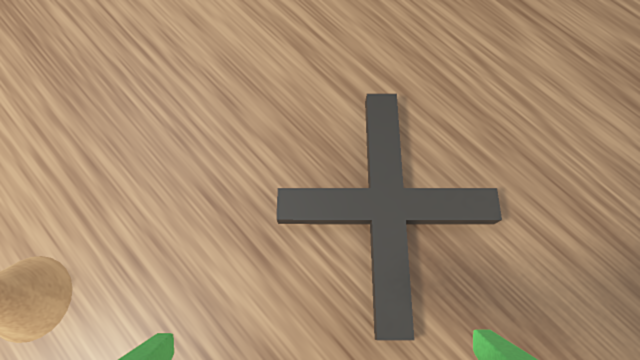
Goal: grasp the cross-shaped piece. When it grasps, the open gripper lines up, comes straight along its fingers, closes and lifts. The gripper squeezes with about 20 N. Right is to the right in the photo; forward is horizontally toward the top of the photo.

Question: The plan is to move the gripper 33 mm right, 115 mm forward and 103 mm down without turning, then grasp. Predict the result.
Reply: It's held firmly, and lifts cleanly.
